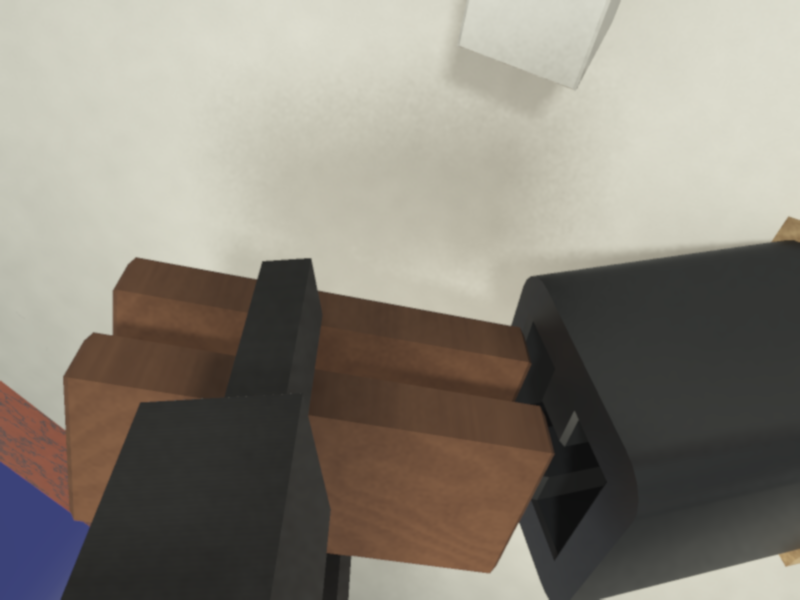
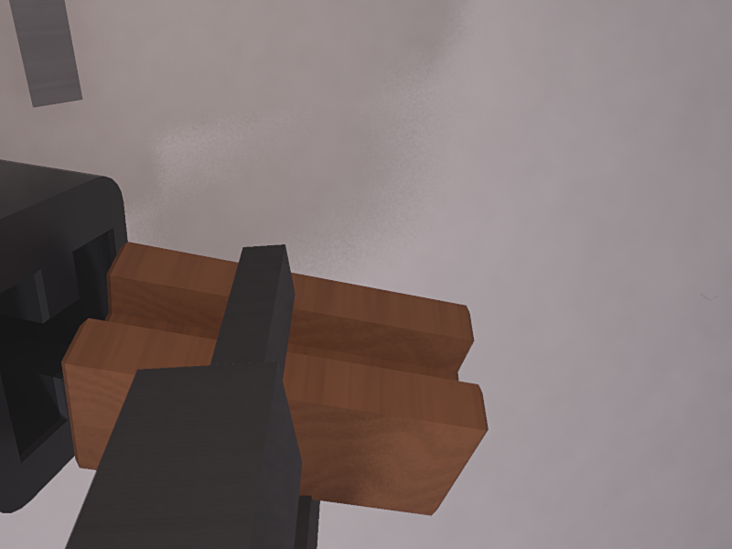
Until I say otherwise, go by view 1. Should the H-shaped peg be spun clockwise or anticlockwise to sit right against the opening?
clockwise
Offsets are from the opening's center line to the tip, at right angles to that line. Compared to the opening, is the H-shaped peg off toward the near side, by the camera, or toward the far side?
Toward the near side, 1.6 mm.
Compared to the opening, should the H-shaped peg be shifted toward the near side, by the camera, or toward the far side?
Toward the far side, 1.6 mm.
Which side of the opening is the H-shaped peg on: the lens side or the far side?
the lens side
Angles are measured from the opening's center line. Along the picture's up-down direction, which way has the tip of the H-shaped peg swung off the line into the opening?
Downward
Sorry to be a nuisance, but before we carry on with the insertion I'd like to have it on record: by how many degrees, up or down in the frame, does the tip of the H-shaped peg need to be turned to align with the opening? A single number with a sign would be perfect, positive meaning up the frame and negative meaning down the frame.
+18.6°
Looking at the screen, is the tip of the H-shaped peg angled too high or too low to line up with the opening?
Too low
